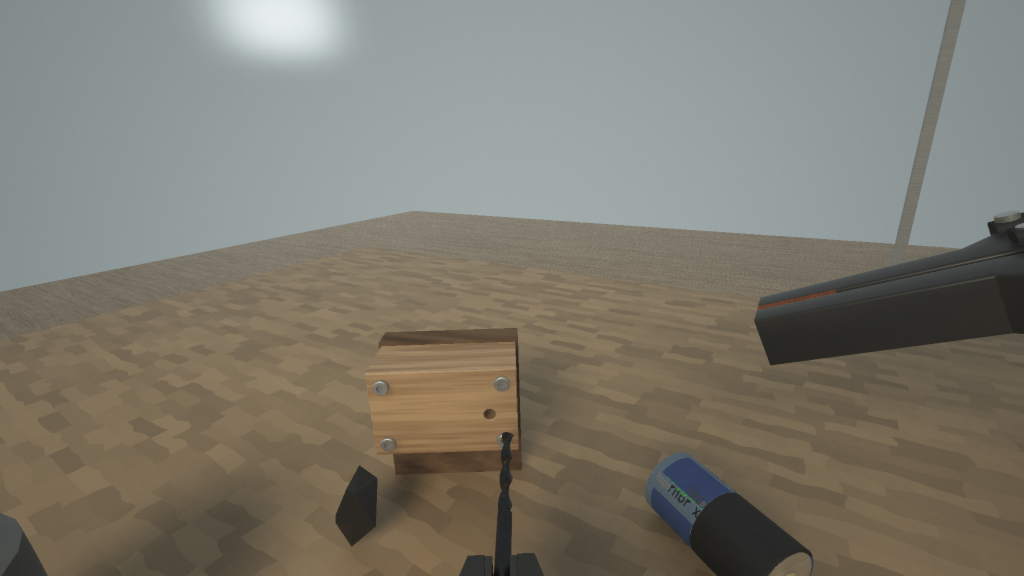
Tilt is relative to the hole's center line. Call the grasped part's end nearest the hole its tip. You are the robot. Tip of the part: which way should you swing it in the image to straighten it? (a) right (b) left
b
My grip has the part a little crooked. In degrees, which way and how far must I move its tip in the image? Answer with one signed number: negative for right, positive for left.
1.6°
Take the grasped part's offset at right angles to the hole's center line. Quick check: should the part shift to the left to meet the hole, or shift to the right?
It should shift to the left.
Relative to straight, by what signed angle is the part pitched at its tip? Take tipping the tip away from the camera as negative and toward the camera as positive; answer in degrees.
+1.6°
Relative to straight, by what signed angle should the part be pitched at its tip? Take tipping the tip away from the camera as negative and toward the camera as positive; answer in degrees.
-1.6°
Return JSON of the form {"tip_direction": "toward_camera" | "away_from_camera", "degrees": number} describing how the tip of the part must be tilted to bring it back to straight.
{"tip_direction": "away_from_camera", "degrees": 1.6}
